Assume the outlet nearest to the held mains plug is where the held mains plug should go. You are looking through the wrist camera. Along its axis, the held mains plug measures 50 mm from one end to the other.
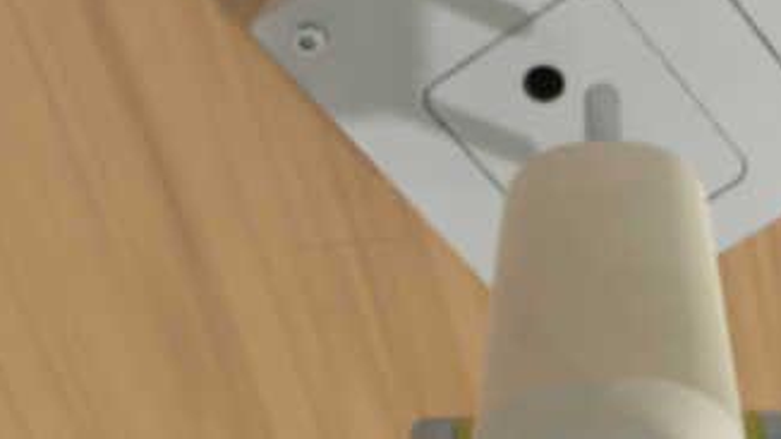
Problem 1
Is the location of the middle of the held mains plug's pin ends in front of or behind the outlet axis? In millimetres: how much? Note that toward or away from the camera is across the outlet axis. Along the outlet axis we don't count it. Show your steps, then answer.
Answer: Tip at (603, 162), outlet at (587, 134)
Gap along the axis ≈ 8.1 mm
Pushed straight in, it lands at (603, 123)
Its miss has a component of 10.4 px toward the viewer
Scale that way ≈ 6.54 px/mm
Offset = 10.4 / 6.54 = 1.6 mm
So: In front, 1.6 mm
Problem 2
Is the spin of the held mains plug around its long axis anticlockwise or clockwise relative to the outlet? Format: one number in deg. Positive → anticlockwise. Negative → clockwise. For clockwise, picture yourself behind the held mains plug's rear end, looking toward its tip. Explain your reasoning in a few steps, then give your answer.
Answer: Across its tip, its midline runs from (586, 163) to (620, 162)
Matched to the outlet, that would run from (590, 171) to (617, 154)
So it's rolled about 35° clockwise
So: -35
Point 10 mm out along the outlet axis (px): (586, 183)
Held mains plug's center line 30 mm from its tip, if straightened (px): (606, 360)
